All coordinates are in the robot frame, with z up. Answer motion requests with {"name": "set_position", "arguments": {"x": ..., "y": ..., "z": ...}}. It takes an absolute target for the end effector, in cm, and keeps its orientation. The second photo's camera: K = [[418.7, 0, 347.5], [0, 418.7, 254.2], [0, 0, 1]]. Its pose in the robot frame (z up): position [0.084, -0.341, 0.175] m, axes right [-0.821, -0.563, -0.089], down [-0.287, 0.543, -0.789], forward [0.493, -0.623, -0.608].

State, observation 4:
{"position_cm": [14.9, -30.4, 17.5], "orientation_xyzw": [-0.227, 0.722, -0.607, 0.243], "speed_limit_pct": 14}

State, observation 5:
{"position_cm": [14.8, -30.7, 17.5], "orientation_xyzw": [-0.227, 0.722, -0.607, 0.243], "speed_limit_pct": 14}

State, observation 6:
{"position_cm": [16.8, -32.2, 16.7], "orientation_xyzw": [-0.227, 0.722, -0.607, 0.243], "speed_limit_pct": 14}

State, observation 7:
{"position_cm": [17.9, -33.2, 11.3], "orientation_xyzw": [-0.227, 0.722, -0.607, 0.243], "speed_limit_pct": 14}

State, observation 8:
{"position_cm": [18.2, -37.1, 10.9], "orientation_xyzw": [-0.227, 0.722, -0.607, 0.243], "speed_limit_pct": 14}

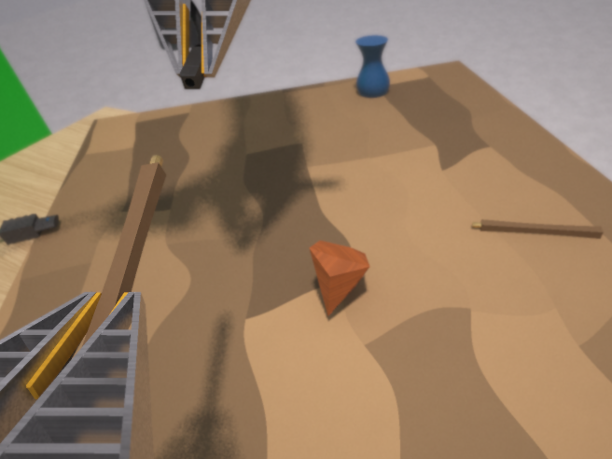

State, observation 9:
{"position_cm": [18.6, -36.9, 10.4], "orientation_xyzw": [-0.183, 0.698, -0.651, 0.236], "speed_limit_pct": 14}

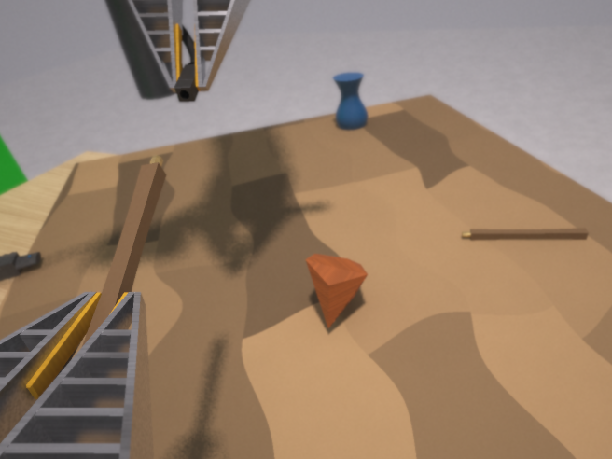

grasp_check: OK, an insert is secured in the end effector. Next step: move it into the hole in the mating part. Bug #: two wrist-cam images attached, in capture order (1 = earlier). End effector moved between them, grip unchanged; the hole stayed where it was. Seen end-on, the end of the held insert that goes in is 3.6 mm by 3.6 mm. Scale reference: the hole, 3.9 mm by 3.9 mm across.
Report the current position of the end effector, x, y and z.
[18.6, -36.9, 10.4]

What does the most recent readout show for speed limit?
14%

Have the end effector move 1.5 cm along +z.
{"name": "set_position", "arguments": {"x": 18.6, "y": -36.9, "z": 11.9}}
